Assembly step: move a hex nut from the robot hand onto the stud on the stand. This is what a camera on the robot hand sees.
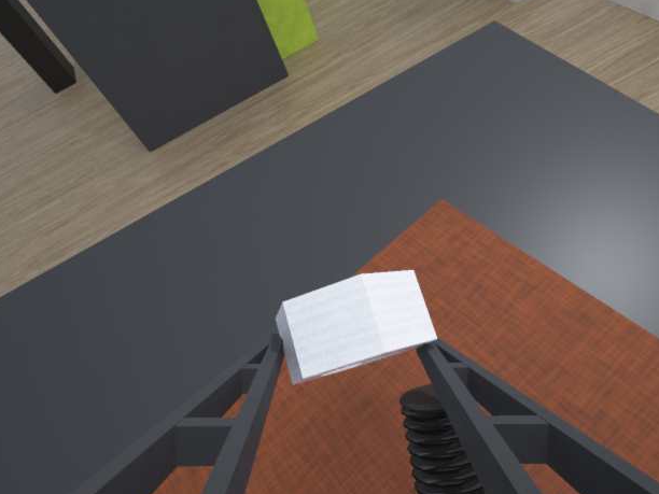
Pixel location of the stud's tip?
(436, 392)
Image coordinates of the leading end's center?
(362, 363)
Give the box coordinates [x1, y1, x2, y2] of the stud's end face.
[401, 382, 472, 404]
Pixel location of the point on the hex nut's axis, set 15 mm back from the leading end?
(347, 312)
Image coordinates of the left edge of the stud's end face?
(401, 398)
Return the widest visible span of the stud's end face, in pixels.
72
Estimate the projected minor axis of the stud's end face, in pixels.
20
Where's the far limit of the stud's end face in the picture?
(432, 383)
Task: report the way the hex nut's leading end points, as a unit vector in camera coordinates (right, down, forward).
[0.28, 0.92, -0.27]
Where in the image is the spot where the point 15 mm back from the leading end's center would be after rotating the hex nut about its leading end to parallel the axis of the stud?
(352, 310)
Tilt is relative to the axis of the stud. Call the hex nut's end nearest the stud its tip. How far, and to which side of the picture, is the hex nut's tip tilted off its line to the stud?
7° to the right
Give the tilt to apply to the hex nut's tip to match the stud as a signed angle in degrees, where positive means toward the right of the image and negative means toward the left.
-7°
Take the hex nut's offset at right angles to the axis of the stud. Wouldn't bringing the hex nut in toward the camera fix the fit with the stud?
No
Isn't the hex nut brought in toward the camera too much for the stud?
Yes
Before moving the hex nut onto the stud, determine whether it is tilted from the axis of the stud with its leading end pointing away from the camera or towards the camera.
Towards
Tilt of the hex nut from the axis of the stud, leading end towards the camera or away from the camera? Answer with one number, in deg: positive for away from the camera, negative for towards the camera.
-12
